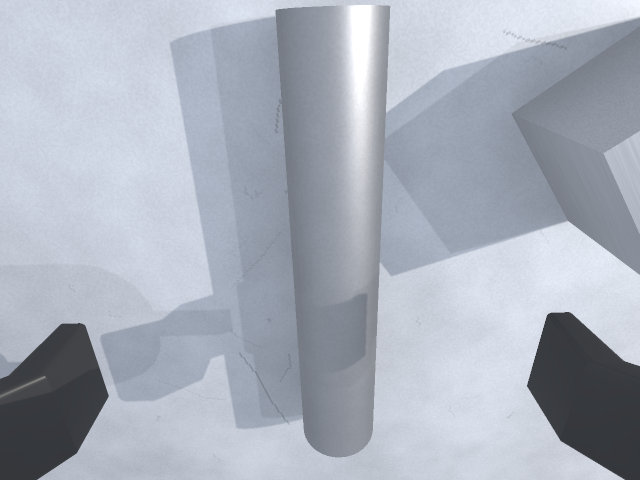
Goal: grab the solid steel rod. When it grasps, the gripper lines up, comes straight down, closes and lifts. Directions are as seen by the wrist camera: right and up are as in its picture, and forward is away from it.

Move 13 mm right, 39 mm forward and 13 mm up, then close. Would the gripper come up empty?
No.
